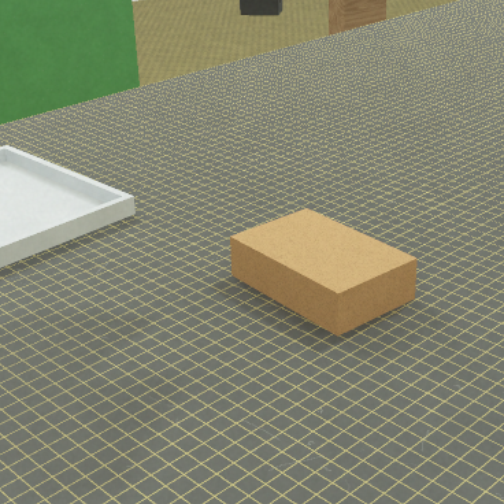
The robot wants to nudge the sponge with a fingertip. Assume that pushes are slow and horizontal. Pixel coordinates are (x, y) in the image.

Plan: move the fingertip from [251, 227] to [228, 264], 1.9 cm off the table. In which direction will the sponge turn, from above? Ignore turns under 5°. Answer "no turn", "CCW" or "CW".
CCW
